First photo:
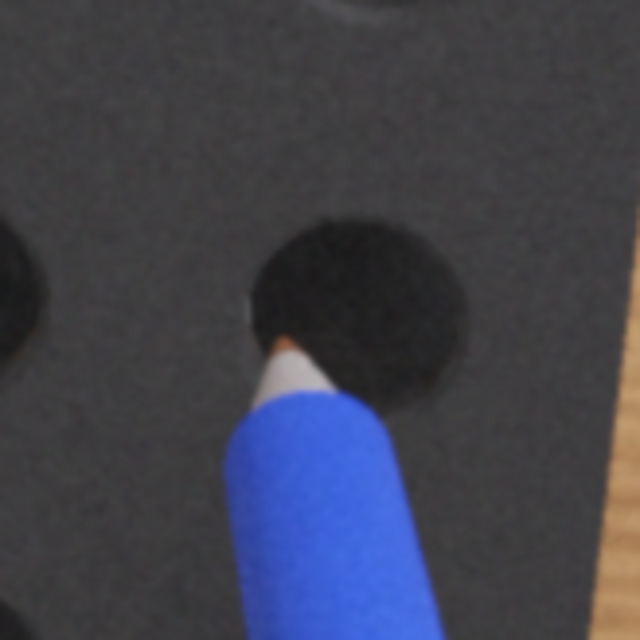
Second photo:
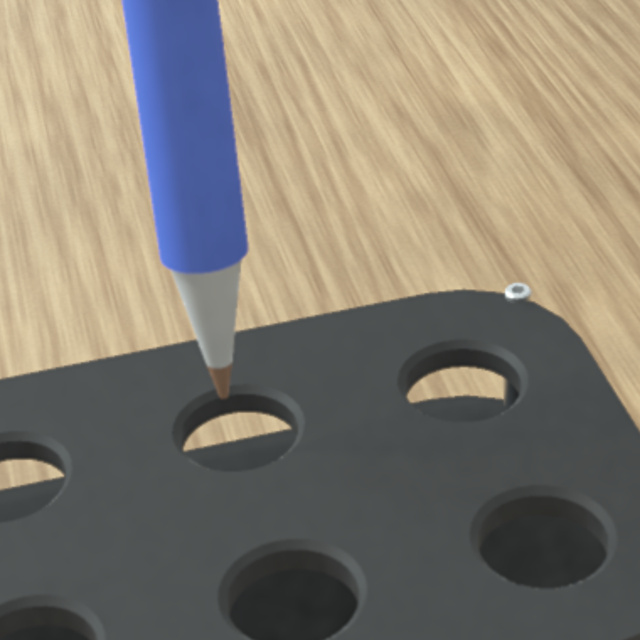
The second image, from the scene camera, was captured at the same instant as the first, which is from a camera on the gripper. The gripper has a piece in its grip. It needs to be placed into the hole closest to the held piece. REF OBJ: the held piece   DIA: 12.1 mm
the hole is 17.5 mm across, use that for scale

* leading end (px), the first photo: (283, 345)
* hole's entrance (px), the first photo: (351, 327)
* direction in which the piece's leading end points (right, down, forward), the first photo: [-0.11, -0.54, 0.84]
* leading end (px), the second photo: (224, 396)
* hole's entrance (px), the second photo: (238, 426)
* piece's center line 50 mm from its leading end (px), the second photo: (179, 67)
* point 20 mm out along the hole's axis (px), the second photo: (225, 317)
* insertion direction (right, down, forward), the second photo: [0.07, 0.84, 0.54]
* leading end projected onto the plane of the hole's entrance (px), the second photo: (230, 452)
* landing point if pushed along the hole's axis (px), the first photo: (288, 297)
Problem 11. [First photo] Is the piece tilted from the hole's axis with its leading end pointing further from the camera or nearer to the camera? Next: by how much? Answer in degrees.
0°
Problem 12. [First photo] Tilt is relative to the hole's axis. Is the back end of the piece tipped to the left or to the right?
right
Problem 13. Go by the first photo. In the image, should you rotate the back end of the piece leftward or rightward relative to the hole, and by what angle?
Leftward, 7°
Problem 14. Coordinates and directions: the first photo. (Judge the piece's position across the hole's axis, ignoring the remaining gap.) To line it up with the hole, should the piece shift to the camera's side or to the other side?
the other side
